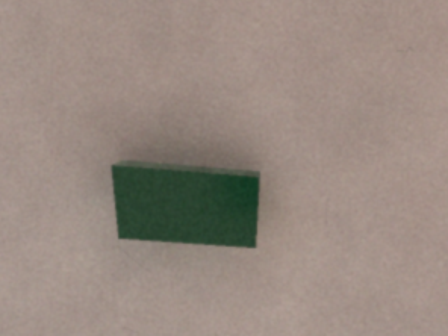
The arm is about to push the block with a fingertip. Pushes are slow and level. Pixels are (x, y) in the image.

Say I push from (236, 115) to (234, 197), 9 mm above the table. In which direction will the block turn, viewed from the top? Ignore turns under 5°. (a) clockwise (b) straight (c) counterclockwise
a
